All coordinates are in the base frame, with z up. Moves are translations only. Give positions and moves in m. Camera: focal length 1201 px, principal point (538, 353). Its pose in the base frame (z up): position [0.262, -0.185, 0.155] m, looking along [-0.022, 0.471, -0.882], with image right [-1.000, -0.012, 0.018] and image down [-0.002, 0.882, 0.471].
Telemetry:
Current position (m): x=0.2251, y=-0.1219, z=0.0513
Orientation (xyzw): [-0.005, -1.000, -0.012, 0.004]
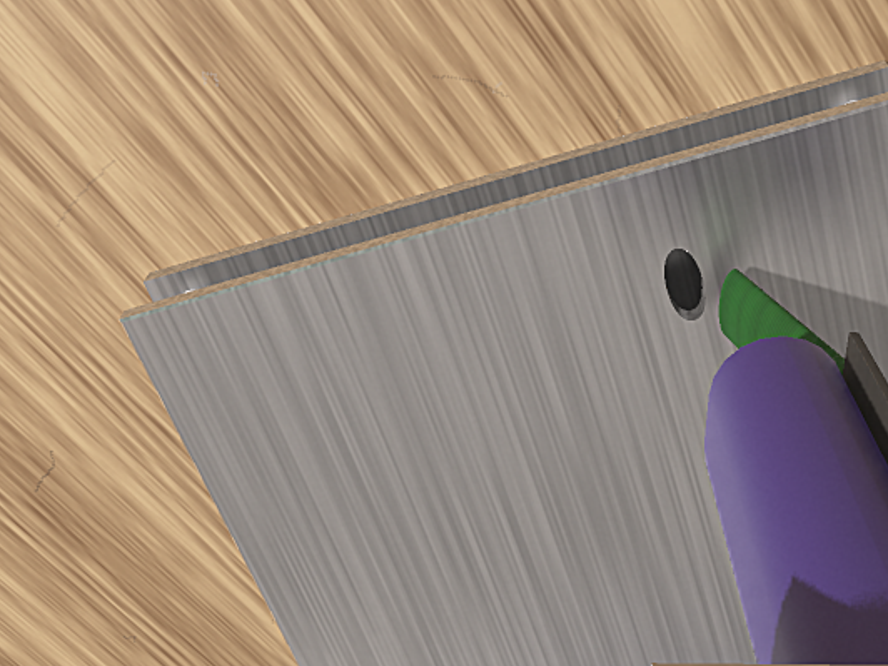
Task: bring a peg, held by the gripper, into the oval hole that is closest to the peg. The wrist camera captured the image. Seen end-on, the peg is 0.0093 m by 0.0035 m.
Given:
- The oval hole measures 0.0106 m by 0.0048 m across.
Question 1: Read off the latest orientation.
[-0.005, -1.000, -0.012, 0.004]

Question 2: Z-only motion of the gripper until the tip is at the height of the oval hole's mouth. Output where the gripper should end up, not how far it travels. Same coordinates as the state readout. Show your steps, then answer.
Now at x=0.2251, y=-0.1219, z=0.0513
Move by x=0.0000, y=0.0000, z=-0.0042
x: 0.2251 + 0.0000 = 0.2251
y: -0.1219 + 0.0000 = -0.1219
z: 0.0513 - 0.0042 = 0.0471
Final answer: x=0.2251, y=-0.1219, z=0.0471
